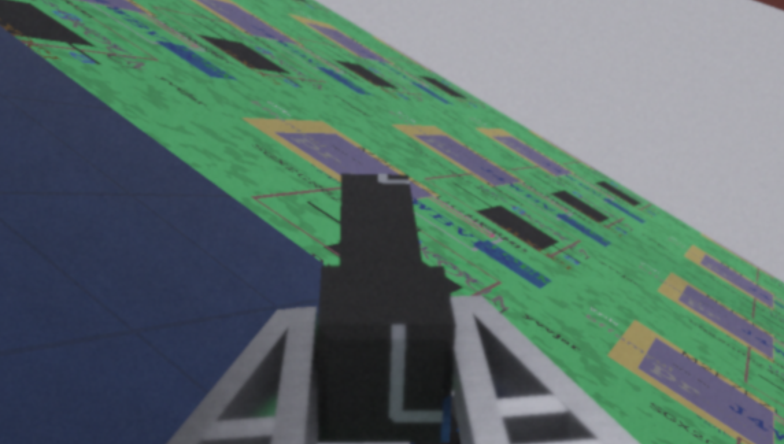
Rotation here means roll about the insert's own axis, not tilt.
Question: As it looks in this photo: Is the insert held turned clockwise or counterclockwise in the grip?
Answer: clockwise
